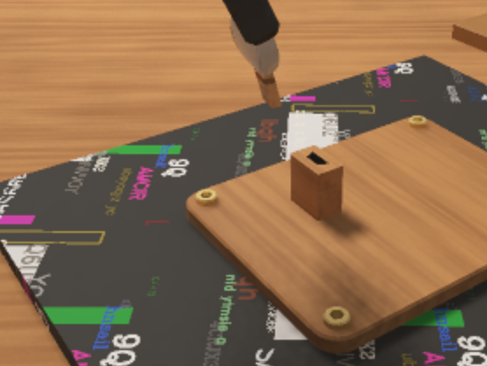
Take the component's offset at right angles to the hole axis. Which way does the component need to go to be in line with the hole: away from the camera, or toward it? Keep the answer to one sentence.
It needs to go away from the camera.
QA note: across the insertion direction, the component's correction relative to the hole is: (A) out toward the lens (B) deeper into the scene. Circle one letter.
B
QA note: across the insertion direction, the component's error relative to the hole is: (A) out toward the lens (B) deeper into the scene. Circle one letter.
A
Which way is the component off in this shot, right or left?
It's off to the left.
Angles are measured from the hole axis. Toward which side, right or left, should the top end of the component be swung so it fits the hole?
right
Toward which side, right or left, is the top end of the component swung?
left
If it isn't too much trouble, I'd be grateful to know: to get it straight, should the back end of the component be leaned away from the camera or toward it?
Away
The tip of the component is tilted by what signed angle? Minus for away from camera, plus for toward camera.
-15.8°
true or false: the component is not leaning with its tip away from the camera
false
